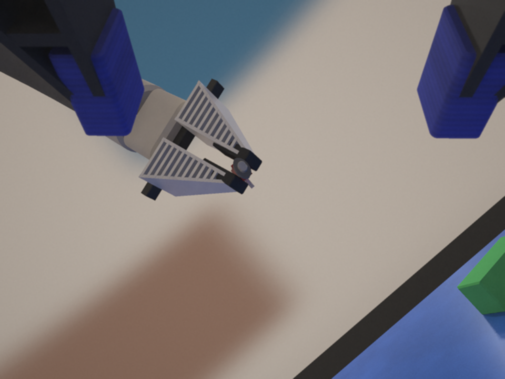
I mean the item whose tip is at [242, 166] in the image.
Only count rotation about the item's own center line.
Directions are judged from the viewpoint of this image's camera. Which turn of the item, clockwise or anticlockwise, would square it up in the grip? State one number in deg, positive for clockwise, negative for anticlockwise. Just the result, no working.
-18.5

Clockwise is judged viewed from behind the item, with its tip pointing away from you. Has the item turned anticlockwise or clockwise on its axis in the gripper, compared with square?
anticlockwise

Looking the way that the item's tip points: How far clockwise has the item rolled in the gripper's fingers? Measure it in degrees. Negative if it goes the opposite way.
-18.5

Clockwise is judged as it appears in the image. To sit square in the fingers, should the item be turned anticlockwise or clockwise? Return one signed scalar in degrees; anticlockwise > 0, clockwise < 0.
18.5
